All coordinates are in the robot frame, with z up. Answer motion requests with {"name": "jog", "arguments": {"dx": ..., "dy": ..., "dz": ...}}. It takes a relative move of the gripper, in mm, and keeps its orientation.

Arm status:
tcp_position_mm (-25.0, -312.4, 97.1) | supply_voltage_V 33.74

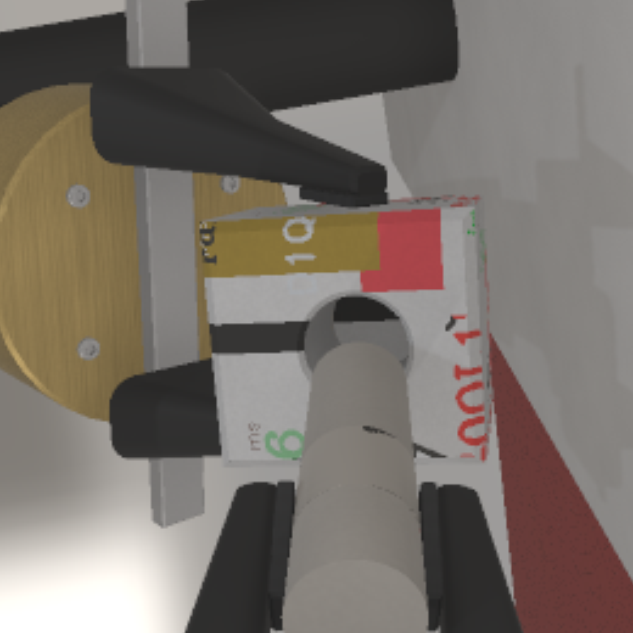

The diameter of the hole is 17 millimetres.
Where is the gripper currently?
(-25.0, -312.4, 97.1)
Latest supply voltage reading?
33.74 V
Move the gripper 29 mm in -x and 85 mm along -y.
{"name": "jog", "arguments": {"dx": -29.0, "dy": -85.0, "dz": 0.0}}
